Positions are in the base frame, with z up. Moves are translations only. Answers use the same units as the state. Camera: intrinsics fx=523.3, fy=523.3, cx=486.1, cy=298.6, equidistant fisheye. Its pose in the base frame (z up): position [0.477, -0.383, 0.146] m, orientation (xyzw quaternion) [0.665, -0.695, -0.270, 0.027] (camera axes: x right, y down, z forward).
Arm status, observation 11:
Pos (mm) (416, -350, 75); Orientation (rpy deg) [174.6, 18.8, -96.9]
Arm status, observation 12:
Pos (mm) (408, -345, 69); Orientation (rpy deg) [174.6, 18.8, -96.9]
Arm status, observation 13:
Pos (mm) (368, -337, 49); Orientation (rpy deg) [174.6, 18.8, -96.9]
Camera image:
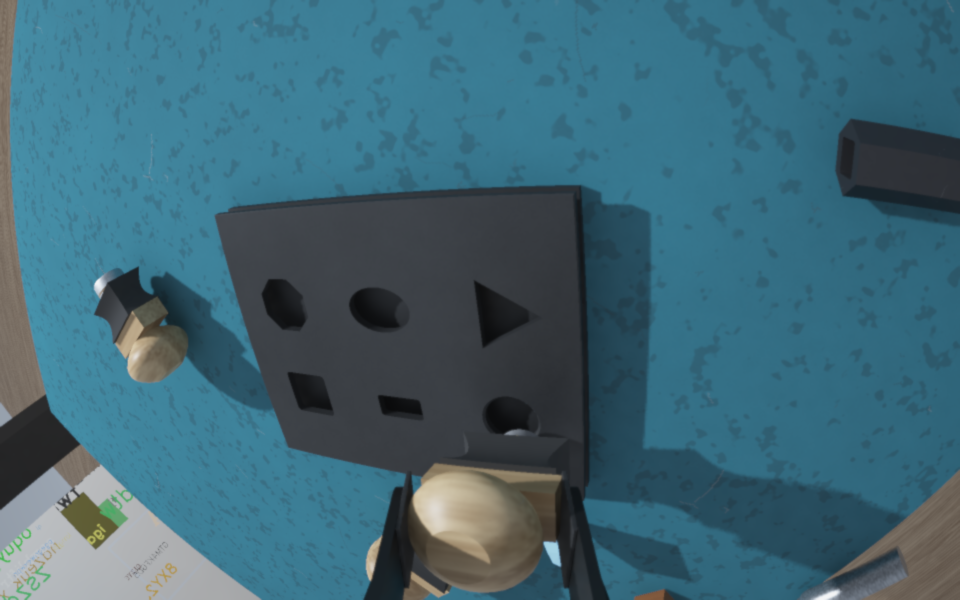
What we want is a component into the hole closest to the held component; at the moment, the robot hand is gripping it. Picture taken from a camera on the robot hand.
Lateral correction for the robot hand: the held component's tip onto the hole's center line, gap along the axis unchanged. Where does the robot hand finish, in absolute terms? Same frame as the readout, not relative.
(376, -332, 49)

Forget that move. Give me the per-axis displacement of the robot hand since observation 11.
(-48, 13, -26)
